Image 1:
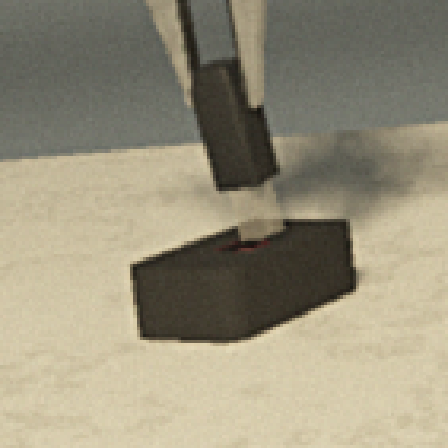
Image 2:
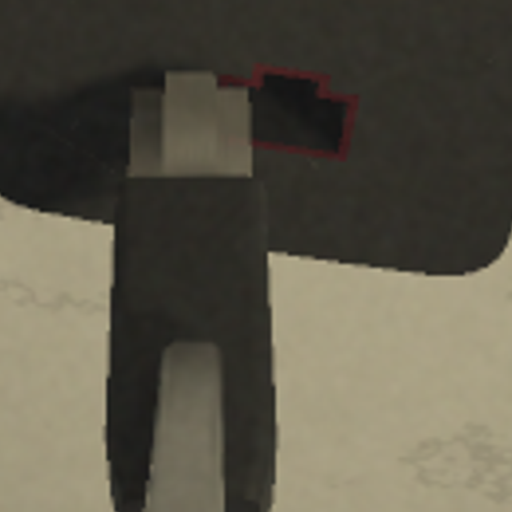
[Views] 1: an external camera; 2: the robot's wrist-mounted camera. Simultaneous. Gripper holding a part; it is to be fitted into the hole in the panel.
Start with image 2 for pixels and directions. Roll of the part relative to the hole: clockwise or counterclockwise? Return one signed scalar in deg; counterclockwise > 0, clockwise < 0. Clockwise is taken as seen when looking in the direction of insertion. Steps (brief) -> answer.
Across its tip, its midline runs from (133, 109) to (248, 109)
Matched to the hole, that would run from (133, 105) to (247, 112)
So it's rolled about 5° counterclockwise
Answer: 5

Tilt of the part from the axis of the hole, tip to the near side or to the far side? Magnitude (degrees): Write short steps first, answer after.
If it were straight, the part would be seen about 42° from end-on
It's seen about 46° from end-on
Its rear end leans 46 - 42 = 4° to the far side, so its tip points to the near side
Answer: near side, 4 degrees

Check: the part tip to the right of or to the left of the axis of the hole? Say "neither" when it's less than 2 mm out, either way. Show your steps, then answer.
Tip at (190, 109), hole at (283, 118)
Gap along the axis ≈ 1.2 mm
Pushed straight in, it lands at (192, 101)
Its miss has a component of 93.1 px left
Scale that way ≈ 9.84 px/mm
Offset = 93.1 / 9.84 = 9.5 mm
Answer: left

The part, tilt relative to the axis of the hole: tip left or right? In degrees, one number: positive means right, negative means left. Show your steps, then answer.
Tip at (190, 109)
20 mm back along its center line: (190, 262)
If it were straight, that would be at (158, 250)
The difference has a component of 34.3 px right
At about 10.95 px/mm, that's 34.3 / 10.95 = 3.1 mm
Its rear end leans asin(3.1 / 20) = 9° that way, so its tip points left
Answer: -9
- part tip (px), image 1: (263, 233)
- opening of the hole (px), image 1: (241, 245)
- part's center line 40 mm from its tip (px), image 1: (224, 95)
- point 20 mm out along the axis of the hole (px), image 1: (232, 172)
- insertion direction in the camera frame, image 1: [0.11, 0.99, 0.10]
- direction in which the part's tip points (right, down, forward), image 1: [0.23, 0.95, 0.20]
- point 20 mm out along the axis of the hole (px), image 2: (261, 259)
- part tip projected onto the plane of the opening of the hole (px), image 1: (263, 237)

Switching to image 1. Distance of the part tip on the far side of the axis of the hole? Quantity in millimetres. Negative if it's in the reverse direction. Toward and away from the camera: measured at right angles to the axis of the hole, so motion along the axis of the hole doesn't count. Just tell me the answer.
7.2

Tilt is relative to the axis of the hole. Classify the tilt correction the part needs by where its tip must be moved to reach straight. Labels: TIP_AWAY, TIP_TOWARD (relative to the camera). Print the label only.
TIP_TOWARD

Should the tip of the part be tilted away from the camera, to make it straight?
No
